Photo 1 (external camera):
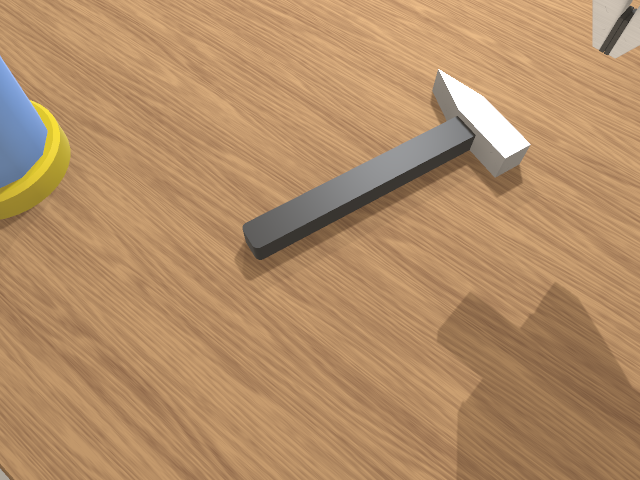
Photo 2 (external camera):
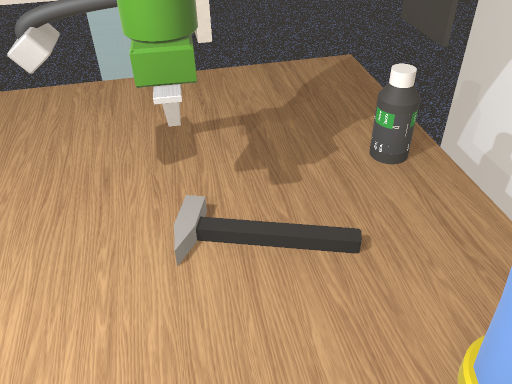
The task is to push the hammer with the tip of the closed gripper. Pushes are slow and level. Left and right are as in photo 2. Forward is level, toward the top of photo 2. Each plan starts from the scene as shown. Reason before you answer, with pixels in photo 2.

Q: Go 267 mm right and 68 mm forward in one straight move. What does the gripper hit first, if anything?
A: Path of the gripper's tip: (174, 123) to (423, 88)
Height above the table: 107 mm to 107 mm
Nothing is in the way.
Answer: Nothing

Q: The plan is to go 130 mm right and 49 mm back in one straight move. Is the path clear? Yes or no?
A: Path of the gripper's tip: (174, 123) to (308, 147)
Height above the table: 107 mm to 107 mm
Nothing is in the way.
Answer: Yes

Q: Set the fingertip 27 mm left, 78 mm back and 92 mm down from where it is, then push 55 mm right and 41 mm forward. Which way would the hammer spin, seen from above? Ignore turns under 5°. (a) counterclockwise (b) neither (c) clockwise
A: Center of mass: (198, 225)
Path: (149, 244) to (207, 216)
Looking along the push, its line passes 2 mm left of the center of mass.
That leaves almost no lever to turn it.
Answer: b
